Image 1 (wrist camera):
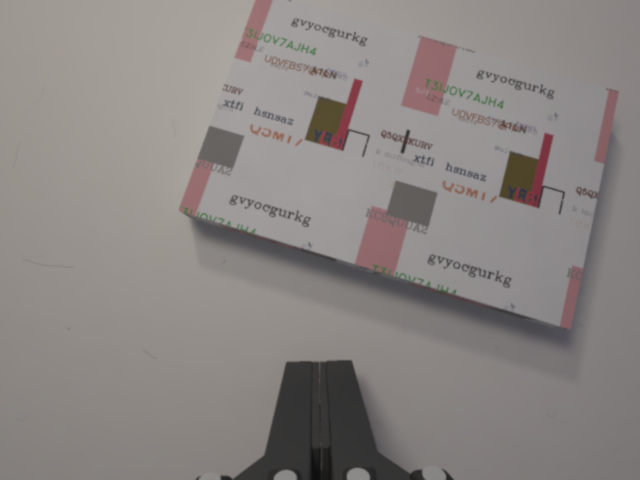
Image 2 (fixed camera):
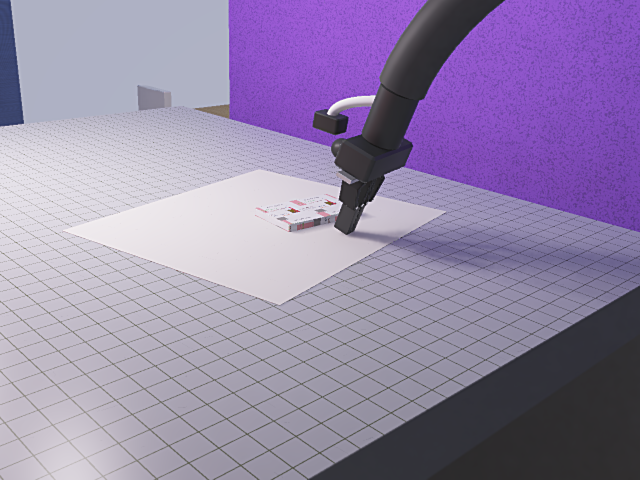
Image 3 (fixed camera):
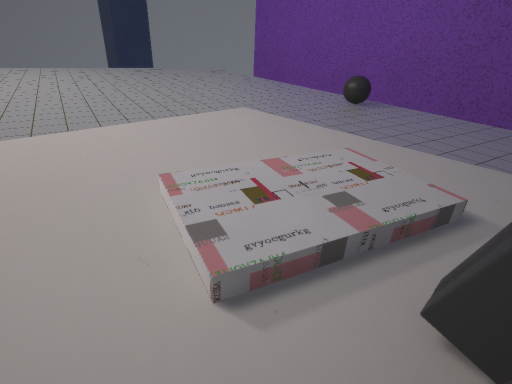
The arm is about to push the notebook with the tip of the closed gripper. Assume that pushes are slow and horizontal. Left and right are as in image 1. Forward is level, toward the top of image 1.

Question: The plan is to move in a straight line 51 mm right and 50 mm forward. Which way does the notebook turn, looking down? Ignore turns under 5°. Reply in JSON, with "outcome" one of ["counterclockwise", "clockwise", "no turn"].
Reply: {"outcome": "counterclockwise"}
